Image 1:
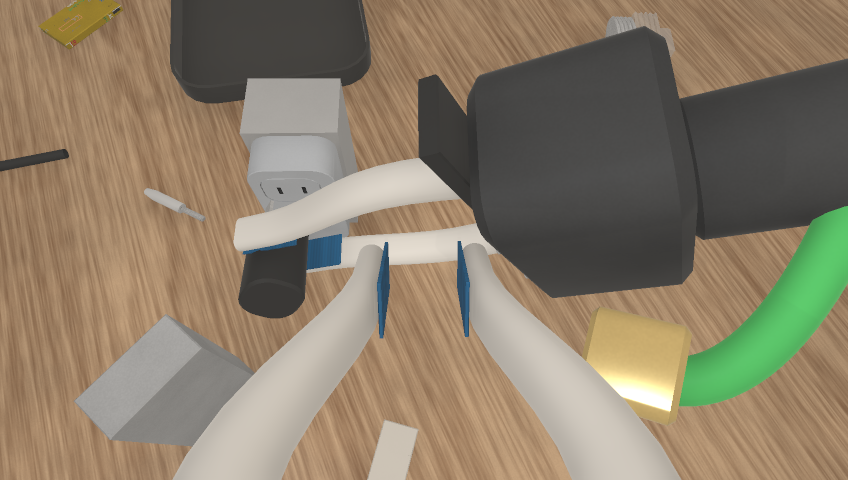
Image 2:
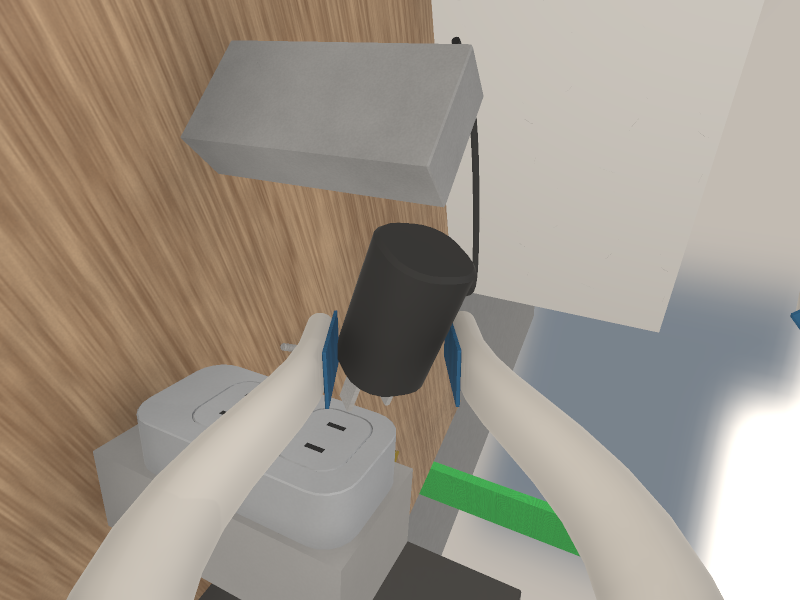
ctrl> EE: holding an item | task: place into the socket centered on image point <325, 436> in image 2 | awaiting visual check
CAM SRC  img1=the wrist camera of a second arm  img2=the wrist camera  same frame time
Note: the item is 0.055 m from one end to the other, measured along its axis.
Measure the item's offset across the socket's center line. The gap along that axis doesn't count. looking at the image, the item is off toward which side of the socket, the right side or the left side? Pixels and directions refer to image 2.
the right side
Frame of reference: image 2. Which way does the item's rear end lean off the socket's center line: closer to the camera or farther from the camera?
closer
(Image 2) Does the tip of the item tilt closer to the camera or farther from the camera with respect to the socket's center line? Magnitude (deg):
14 deg farther
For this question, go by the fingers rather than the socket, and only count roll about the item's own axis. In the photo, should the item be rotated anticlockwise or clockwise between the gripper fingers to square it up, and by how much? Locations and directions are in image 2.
It should be rotated 25° clockwise between the fingers.
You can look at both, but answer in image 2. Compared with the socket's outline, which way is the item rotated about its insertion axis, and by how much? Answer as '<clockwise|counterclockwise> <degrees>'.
clockwise 35
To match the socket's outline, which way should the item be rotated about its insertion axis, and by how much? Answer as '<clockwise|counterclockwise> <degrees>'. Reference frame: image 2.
counterclockwise 35
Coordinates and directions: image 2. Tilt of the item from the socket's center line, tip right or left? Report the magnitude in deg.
14 deg left
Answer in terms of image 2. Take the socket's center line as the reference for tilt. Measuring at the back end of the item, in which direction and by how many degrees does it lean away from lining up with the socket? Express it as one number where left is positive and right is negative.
-14°
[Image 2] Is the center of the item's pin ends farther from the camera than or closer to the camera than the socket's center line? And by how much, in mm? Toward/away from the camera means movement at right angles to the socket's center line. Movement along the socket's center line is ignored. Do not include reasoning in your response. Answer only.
7 mm closer
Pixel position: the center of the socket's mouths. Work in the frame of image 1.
[292, 190]
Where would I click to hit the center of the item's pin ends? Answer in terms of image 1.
[282, 209]
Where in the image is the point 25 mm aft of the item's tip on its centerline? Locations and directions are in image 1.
[278, 246]
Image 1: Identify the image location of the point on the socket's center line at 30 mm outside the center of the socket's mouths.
[287, 243]
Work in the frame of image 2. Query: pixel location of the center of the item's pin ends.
[364, 401]
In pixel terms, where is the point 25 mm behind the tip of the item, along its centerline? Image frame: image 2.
[389, 340]
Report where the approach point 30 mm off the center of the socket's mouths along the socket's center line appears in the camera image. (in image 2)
[325, 354]
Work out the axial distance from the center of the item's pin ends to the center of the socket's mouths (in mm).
18
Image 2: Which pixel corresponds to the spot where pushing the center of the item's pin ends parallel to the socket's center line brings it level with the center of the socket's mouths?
[362, 449]
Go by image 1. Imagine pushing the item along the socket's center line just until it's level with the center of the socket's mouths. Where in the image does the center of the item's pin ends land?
[285, 177]
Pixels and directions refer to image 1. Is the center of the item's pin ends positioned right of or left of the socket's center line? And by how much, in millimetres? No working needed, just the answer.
4 mm left
